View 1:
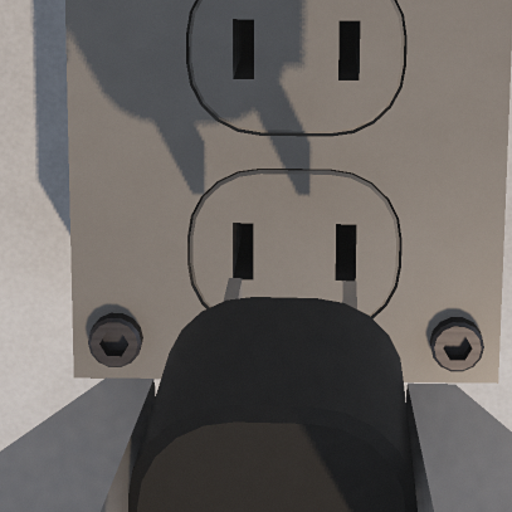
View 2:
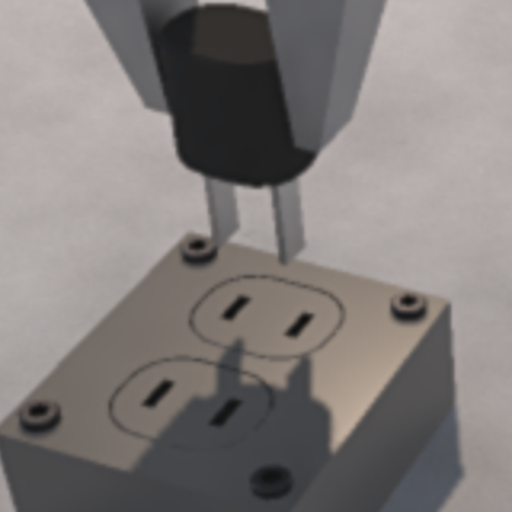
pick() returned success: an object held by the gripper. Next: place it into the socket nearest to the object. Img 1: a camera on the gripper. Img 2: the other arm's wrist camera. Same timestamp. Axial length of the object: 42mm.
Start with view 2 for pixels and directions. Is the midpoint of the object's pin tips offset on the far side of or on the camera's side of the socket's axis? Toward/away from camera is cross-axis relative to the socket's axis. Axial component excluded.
far side
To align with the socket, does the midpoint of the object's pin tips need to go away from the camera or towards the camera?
towards
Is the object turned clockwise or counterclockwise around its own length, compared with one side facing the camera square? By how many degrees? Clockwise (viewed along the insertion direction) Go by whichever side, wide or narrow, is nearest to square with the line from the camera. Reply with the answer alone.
34° clockwise
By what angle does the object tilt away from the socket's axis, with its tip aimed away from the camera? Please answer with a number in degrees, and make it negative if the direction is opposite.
0
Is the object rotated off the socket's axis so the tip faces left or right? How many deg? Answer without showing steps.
1° left
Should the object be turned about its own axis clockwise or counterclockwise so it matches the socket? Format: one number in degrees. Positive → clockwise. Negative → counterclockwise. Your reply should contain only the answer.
0
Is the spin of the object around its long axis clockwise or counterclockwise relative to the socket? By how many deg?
0°
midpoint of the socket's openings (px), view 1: (294, 252)
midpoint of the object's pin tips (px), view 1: (292, 304)
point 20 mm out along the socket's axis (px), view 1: (290, 317)
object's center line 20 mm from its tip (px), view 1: (284, 388)
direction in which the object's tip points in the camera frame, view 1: [0.01, -0.18, 0.98]
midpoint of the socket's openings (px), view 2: (267, 316)
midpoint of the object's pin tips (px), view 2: (259, 247)
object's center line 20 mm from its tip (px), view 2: (247, 150)
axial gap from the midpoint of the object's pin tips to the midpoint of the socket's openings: 14.6 mm
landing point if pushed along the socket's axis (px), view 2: (269, 313)
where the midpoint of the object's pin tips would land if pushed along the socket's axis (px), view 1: (295, 258)
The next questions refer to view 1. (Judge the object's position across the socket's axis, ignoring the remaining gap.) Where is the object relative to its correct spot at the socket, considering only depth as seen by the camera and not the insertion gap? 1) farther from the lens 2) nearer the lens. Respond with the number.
1
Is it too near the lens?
No
